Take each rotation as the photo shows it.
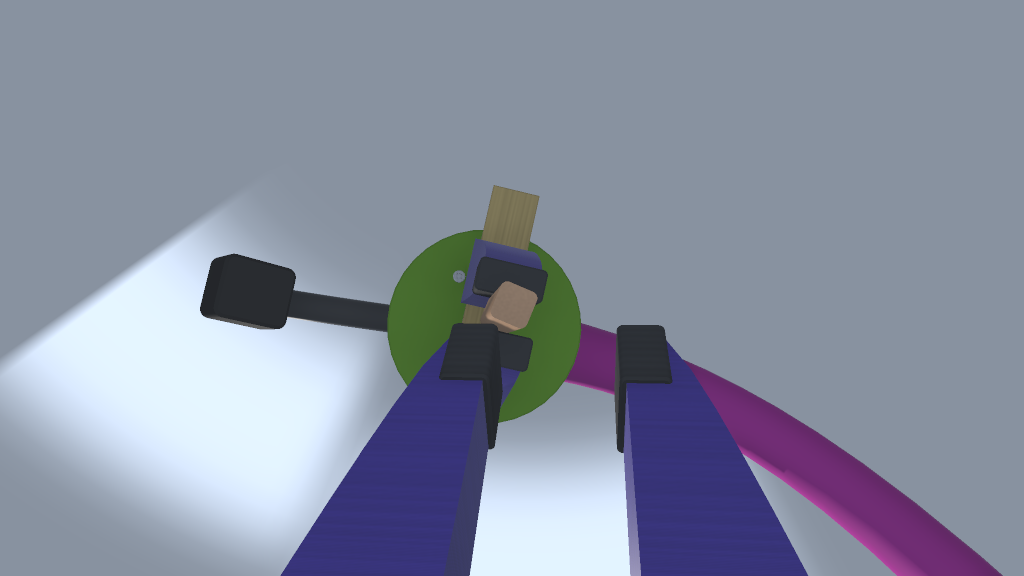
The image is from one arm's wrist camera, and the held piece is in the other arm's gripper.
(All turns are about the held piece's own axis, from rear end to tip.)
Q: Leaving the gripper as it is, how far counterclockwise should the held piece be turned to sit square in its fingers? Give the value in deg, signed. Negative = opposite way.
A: 10

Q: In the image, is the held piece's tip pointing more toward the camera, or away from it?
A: toward
